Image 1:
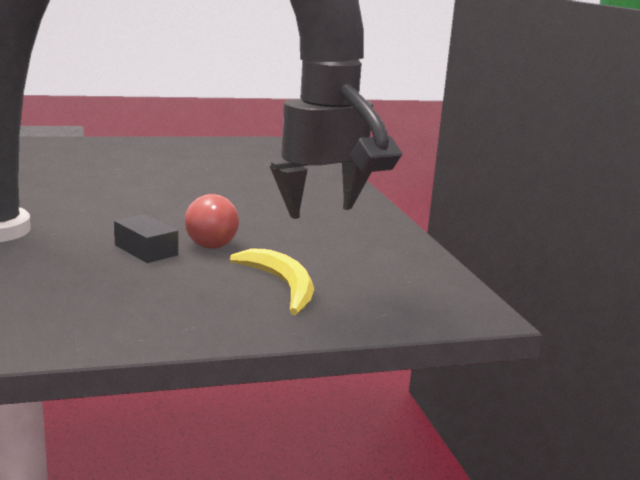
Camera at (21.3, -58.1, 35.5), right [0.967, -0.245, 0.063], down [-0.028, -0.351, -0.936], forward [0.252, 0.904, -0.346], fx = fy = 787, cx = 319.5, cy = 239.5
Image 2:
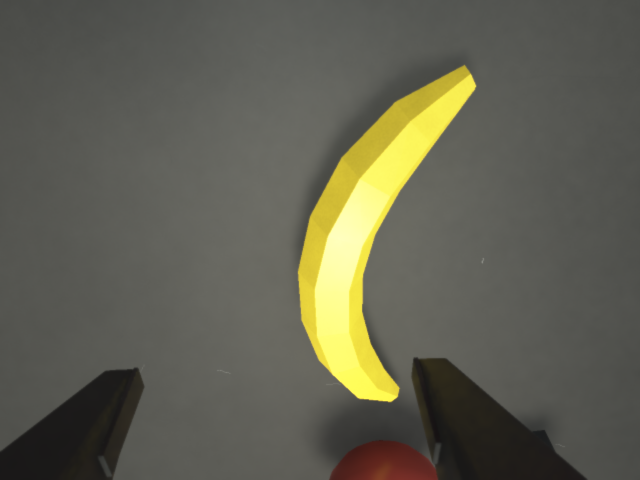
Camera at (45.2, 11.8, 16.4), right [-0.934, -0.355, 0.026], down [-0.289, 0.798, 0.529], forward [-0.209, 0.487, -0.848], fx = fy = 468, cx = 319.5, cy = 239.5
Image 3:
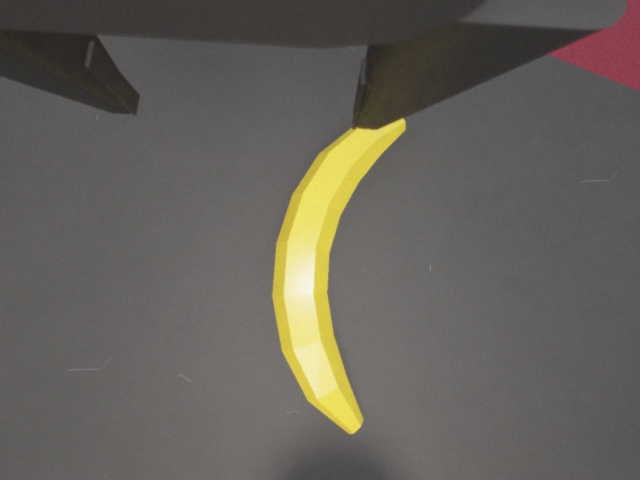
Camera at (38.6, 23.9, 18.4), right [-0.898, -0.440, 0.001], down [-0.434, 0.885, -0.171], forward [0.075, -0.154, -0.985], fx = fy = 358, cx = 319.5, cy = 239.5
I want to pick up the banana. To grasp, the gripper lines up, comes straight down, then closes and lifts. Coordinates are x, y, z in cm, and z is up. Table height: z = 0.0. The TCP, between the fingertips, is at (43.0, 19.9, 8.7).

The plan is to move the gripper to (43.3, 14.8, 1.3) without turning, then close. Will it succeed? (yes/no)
no

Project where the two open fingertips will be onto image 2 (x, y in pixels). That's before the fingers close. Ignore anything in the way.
(231, 82) and (432, 76)

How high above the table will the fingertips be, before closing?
1.3 cm

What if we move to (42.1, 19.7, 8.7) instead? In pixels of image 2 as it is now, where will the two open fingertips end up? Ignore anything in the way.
(180, 379) and (448, 369)

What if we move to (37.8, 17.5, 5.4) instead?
(370, 275) and (585, 268)

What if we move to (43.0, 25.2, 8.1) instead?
(118, 476) and (328, 468)
